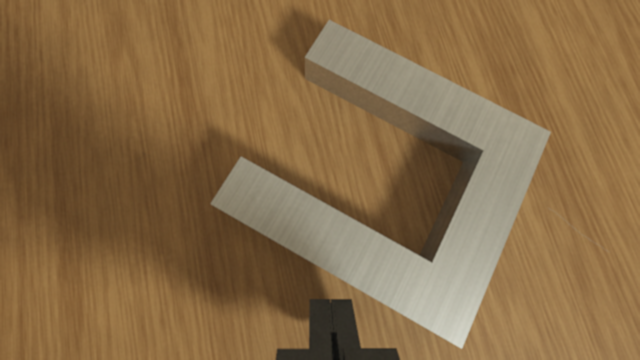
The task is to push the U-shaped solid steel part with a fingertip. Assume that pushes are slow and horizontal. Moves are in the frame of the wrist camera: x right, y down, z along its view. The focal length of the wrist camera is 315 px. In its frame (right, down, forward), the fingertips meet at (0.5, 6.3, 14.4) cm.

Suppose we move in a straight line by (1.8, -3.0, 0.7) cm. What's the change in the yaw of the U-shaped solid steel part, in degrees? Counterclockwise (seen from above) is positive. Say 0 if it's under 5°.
0
